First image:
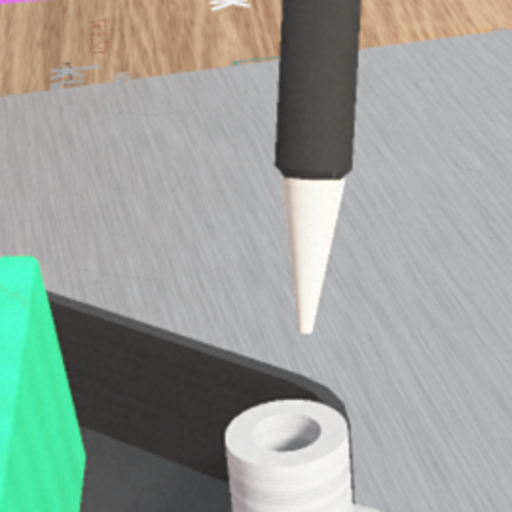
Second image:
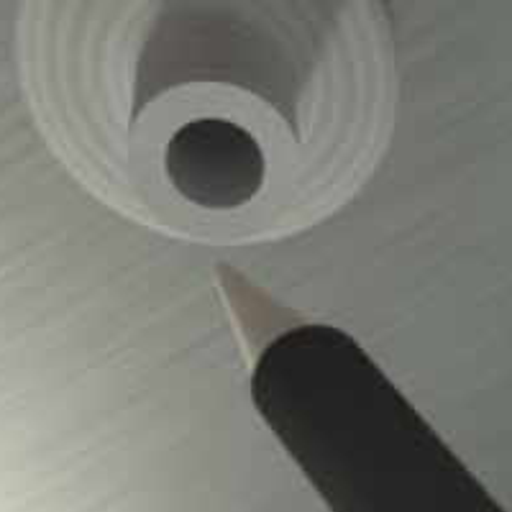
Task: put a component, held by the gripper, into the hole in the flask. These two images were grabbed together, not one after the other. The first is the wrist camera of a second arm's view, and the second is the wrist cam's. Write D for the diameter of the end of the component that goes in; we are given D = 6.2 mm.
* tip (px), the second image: (221, 270)
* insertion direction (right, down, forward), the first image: [0.05, 0.89, 0.45]
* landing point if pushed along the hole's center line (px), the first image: (312, 435)
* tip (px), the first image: (305, 331)
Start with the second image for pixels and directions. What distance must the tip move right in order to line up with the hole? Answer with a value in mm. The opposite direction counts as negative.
-0.4
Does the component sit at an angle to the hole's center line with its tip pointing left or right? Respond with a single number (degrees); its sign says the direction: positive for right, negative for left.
-19.0
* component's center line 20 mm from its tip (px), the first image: (315, 129)
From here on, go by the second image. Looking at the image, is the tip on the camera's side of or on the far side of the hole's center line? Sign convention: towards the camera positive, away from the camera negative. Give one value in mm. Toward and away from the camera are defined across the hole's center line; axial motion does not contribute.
-2.8
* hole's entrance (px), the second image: (215, 164)
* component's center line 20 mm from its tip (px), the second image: (331, 406)
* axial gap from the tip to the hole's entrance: 12.1 mm
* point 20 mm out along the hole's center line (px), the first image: (272, 258)
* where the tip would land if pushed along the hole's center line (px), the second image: (220, 199)
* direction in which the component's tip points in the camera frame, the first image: [-0.06, 0.99, 0.15]
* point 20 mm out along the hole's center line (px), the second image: (215, 284)
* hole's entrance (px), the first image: (286, 432)
